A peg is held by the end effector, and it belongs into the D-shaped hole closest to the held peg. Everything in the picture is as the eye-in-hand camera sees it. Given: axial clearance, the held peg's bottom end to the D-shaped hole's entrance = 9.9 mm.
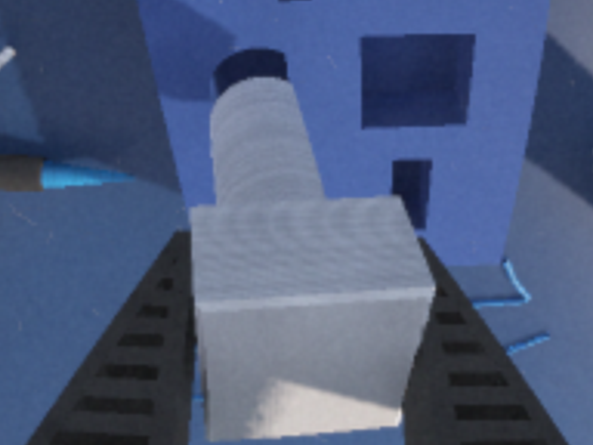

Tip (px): (261, 122)
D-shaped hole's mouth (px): (259, 90)
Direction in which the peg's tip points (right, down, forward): [-0.08, -0.68, 0.73]
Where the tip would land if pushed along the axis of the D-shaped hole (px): (262, 99)
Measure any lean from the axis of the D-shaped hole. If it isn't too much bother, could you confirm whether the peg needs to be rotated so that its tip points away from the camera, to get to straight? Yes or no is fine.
No
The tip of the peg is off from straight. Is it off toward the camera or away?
away
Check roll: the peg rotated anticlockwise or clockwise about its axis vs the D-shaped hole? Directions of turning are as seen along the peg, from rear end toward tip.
Clockwise
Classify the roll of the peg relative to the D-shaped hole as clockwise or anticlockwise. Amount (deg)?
Clockwise, 6°
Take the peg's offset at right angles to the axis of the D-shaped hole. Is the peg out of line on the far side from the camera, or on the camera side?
On the far side from the camera, 3 mm.
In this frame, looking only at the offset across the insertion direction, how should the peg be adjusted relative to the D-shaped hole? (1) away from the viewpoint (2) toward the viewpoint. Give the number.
2
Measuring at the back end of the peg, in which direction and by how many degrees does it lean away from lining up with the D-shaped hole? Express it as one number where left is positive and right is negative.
-7°
